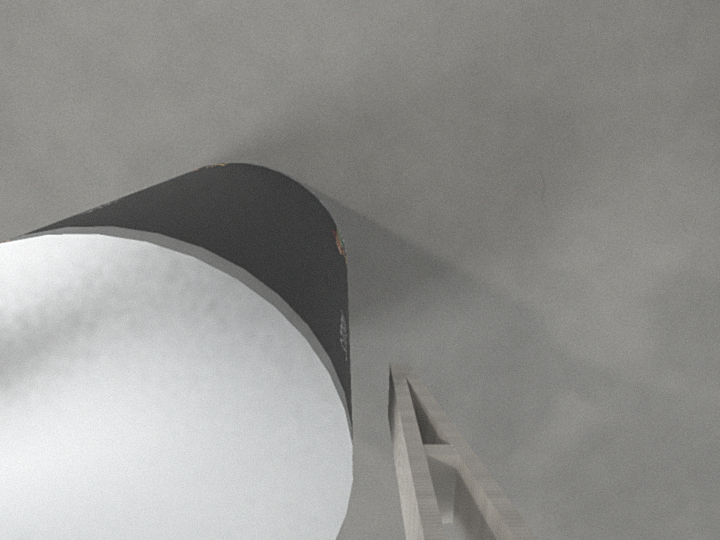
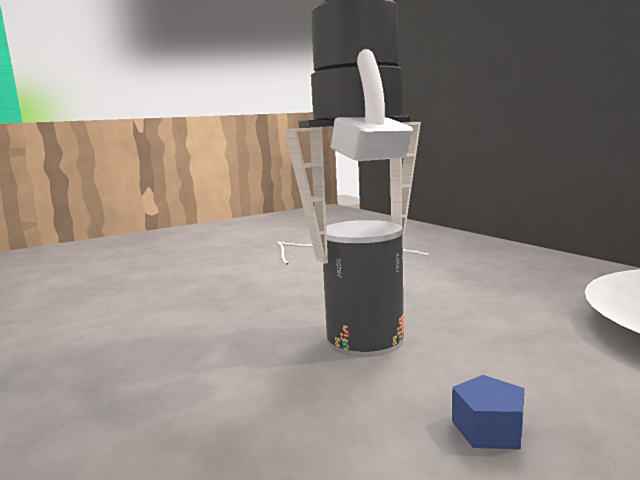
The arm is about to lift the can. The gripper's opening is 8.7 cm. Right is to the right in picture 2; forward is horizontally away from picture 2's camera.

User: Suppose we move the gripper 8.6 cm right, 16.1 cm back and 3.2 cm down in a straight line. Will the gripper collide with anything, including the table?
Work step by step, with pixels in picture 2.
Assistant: Path of the gripper's tip: (361, 252) to (527, 362)
Height above the table: 8.8 cm to 5.5 cm
Nothing is in the way.
Answer: No
